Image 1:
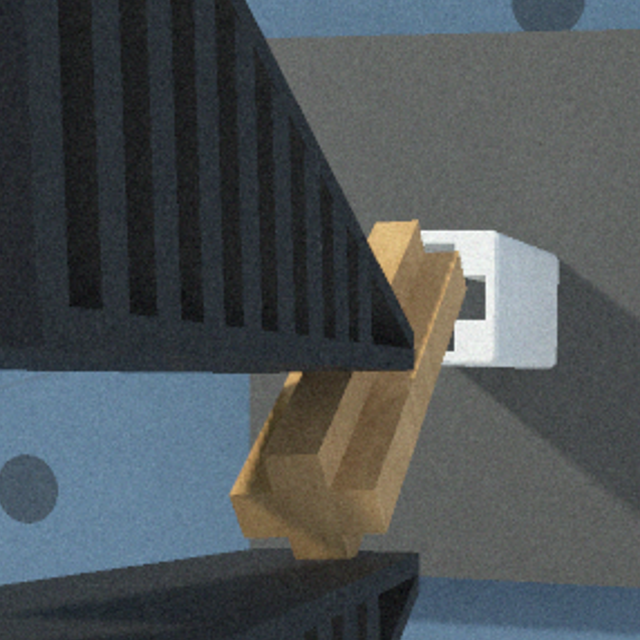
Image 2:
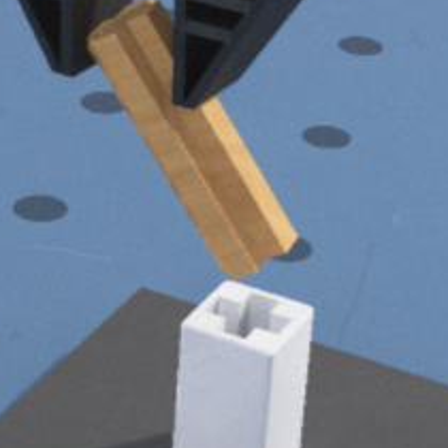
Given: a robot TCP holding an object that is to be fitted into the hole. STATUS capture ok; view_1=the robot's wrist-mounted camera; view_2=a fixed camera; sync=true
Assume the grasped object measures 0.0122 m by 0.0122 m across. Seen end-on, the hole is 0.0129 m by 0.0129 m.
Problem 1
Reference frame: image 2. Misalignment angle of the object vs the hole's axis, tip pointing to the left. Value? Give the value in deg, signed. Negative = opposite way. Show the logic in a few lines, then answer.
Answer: Tip at x=259, y=254
30 mm back along its center line: x=162, y=88
If it were straight, that would be at x=275, y=76
The difference has a component of 112.6 px to the left
At about 6.86 px/mm, that's 112.6 / 6.86 = 16.4 mm
Its back end leans asin(16.4 / 30) = 33° that way, so its tip points to the right
Answer: -33

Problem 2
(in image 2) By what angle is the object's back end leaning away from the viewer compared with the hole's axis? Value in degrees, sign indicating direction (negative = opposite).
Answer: 7

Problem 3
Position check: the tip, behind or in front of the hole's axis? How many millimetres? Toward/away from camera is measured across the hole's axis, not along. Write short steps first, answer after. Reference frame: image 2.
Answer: Image 2: tip at x=259, y=254, hole at x=248, y=315
Image 1: tip at x=408, y=272, hole at x=433, y=297
Let g be the gap along the axis, d the offset away from image 2's camera, and s the offset to the right in image 2
s ≈ 1.0 mm
In image 2 it looks 9.3 mm out along the axis: 0.85 g + 0.53 d = 9.3
In image 1 it looks 3.1 mm out along the axis: 0.35 g + 0.78 d + 0.51 s = 3.1
Solving: g = 12.3 mm, d = -2.2 mm
Answer: in front, 2.2 mm
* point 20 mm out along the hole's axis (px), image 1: x=364, y=283
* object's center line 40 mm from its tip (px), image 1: x=314, y=498
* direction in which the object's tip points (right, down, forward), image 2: [0.47, 0.83, 0.29]
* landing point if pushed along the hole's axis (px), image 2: x=253, y=323
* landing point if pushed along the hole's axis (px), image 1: x=446, y=282
